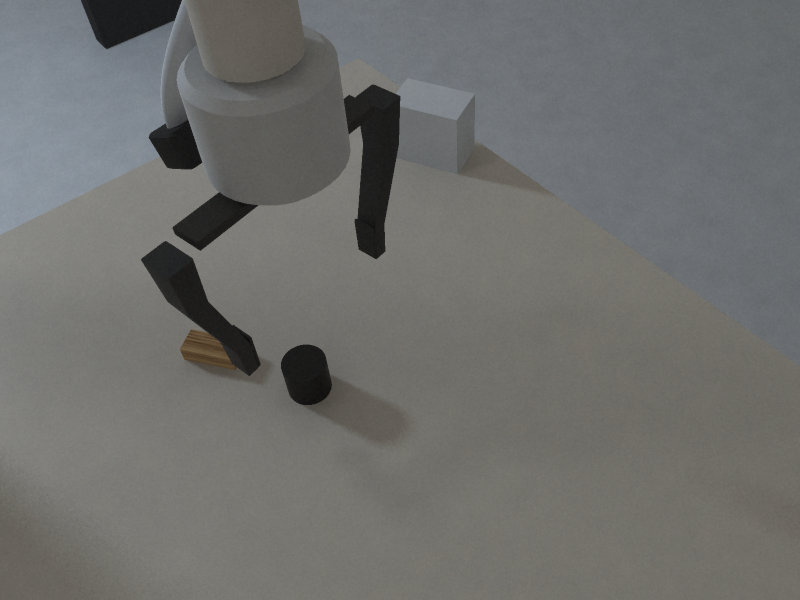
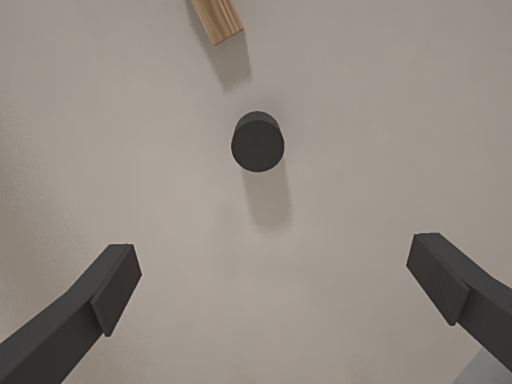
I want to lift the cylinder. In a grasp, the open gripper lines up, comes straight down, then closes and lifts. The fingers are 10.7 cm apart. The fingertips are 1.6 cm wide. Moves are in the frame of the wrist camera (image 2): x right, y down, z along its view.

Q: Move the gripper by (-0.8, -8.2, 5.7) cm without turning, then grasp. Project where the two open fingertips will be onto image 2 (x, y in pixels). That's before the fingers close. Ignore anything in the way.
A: (166, 100) and (343, 93)

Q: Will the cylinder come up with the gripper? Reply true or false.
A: false
